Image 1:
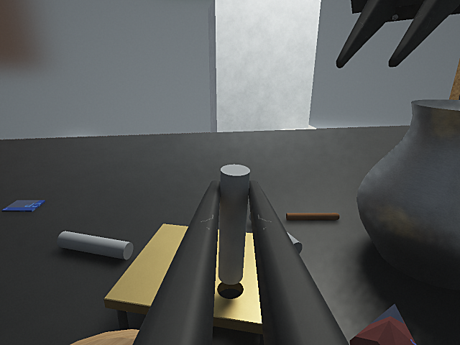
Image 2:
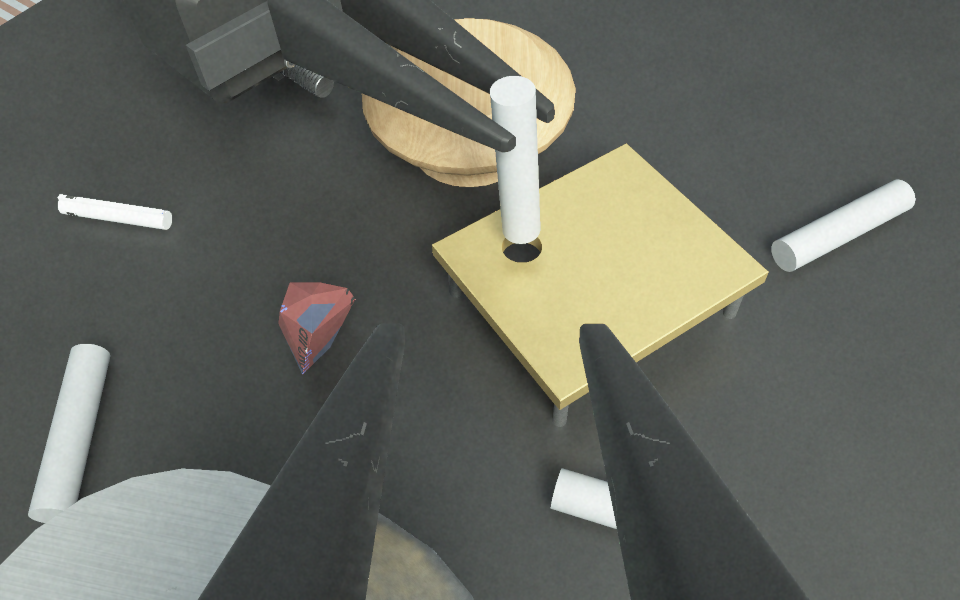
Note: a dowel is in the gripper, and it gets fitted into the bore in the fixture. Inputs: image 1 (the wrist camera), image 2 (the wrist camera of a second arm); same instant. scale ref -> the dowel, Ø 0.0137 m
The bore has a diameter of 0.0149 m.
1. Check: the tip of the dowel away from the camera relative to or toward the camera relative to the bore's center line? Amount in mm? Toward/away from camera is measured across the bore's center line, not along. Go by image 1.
toward, 0.4 mm
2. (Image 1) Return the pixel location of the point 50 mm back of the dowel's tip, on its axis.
[234, 194]
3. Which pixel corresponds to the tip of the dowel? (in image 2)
[521, 229]
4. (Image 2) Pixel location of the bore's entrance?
[521, 246]
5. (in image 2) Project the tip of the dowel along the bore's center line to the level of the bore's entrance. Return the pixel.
[521, 246]
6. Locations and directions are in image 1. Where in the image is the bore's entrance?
[230, 288]
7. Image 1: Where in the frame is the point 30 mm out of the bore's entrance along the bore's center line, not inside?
[230, 243]
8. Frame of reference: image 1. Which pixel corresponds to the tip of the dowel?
[230, 275]
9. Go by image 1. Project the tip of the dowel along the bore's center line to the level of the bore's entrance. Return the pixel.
[230, 289]
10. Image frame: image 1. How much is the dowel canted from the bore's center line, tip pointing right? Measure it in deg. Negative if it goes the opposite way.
-2
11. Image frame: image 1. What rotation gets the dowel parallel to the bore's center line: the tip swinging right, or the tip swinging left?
right
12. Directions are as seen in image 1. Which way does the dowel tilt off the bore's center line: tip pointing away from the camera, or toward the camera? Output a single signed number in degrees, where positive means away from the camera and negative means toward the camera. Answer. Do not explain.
+3
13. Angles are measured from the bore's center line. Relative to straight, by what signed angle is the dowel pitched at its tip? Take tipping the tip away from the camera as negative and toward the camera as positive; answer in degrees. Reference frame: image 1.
-3°
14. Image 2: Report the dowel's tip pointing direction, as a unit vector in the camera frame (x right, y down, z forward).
[0.08, 0.59, 0.81]
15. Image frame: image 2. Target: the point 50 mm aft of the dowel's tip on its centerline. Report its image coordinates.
[514, 123]
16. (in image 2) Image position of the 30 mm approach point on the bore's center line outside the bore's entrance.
[523, 190]
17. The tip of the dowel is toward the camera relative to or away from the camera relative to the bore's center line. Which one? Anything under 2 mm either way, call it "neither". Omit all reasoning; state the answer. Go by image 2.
neither
